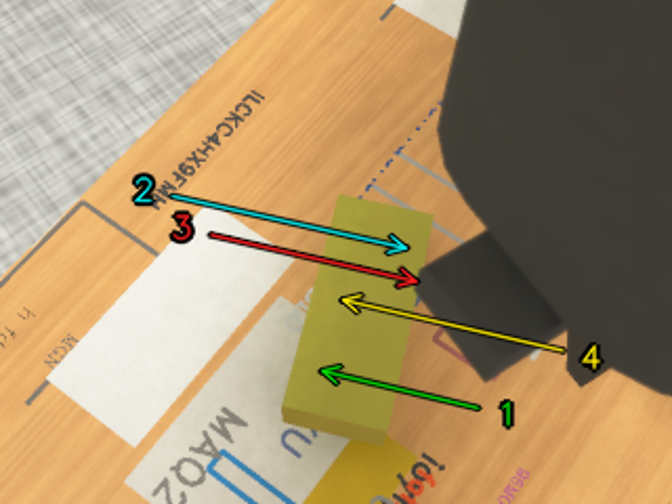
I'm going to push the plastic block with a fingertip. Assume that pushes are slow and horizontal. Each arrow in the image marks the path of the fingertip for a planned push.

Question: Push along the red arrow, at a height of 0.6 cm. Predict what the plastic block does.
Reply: It slides, and turns clockwise by about 45° (seen from above).

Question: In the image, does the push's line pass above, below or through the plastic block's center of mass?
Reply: Above it

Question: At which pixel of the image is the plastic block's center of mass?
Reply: (360, 316)

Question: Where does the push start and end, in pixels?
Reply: From (210, 234) to (415, 281)
